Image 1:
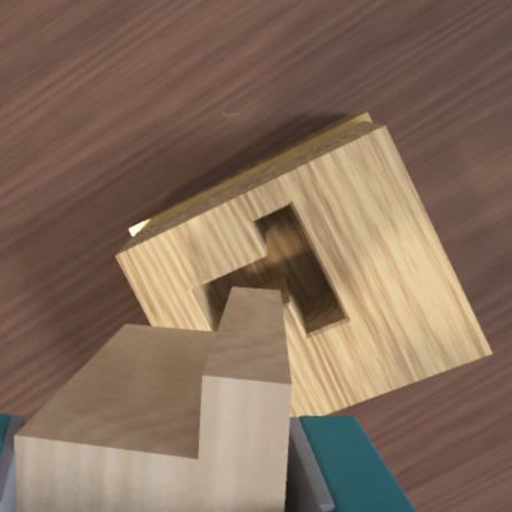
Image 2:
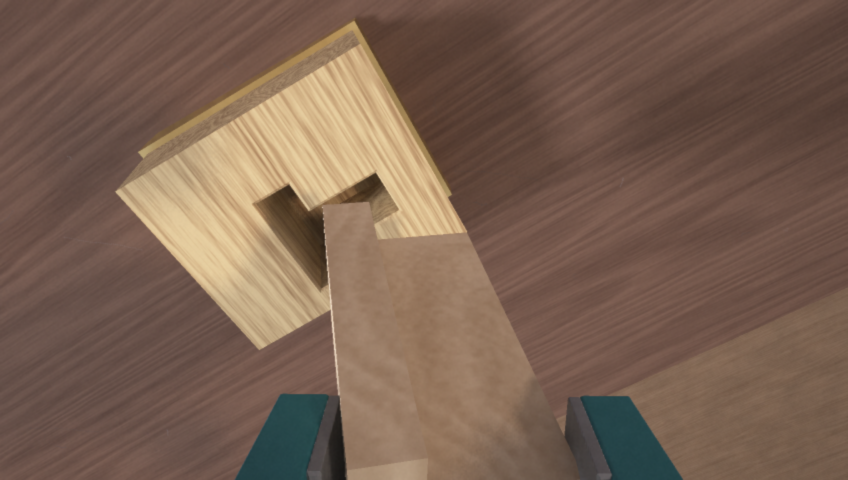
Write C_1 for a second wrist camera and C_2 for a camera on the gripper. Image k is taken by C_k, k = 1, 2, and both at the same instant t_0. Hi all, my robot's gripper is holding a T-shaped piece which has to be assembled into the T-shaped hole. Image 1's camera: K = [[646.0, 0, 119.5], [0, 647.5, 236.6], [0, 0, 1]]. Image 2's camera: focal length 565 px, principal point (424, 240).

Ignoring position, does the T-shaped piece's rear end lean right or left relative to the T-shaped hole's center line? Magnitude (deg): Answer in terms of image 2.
0°

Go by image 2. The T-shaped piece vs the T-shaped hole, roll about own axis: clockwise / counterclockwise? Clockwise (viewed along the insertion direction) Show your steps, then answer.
Across its tip, its midline runs from (327, 266) to (464, 254)
Matched to the T-shaped hole, that would run from (338, 292) to (458, 227)
So it's rolled about 29° clockwise
Final answer: Clockwise

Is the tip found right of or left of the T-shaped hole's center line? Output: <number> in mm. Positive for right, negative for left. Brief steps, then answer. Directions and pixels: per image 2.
Tip at (397, 260), T-shaped hole at (338, 221)
Gap along the axis ≈ 43.3 mm
Pushed straight in, it lands at (380, 200)
Its miss has a component of 44.6 px right
Scale that way ≈ 2.98 px/mm
Offset = 44.6 / 2.98 = 15.0 mm
Final answer: 15.0

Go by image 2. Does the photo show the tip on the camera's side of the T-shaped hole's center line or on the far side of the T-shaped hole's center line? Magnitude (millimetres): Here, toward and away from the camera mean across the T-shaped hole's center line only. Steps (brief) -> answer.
Image 2: tip at (397, 260), T-shaped hole at (338, 221)
Image 1: tip at (198, 359), T-shaped hole at (258, 288)
Let g be the gap along the axis, d the offset away from image 2's camera, and s the offset to the right in image 2
s ≈ 15.0 mm
In image 2 it looks 12.1 mm out along the axis: 0.41 g + 0.91 d - 0.09 s = 12.1
In image 1 it looks 17.7 mm out along the axis: 0.28 g - 0.96 d + 0.07 s = 17.7
Solving: g = 43.3 mm, d = -4.7 mm
Final answer: 4.7 mm to the camera's side

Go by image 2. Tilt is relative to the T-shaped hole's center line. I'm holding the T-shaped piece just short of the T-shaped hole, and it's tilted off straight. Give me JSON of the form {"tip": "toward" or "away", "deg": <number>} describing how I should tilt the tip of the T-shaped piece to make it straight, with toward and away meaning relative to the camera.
{"tip": "away", "deg": 7}

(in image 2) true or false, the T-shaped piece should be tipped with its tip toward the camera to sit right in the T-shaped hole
false
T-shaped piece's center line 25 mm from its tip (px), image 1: (186, 390)
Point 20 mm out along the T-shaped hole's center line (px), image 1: (258, 308)
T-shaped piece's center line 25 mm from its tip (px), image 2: (414, 321)
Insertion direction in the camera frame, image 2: [-0.18, -0.44, 0.88]
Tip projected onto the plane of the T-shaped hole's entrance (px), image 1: (210, 305)

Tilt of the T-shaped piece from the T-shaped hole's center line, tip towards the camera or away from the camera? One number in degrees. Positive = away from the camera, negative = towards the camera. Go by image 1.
7

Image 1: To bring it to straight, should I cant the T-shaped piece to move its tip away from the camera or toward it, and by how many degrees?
Tip toward the camera, 7°
